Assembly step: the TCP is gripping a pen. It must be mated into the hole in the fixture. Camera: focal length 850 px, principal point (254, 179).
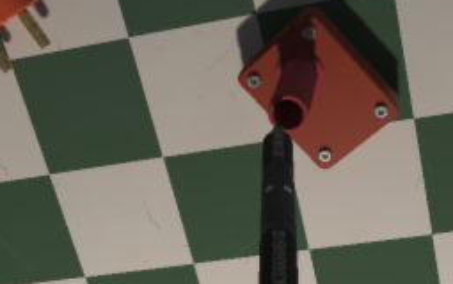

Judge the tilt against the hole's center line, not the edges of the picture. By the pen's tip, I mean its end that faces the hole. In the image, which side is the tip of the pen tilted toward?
Left
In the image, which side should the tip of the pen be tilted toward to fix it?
Right
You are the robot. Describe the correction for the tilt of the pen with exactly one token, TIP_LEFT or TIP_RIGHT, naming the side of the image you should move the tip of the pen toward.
TIP_RIGHT
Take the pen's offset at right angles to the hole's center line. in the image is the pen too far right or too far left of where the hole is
too far left
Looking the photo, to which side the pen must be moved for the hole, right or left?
Right
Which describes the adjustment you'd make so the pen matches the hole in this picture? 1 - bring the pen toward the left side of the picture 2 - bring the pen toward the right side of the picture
2
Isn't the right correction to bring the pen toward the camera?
Yes
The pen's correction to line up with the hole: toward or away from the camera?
Toward
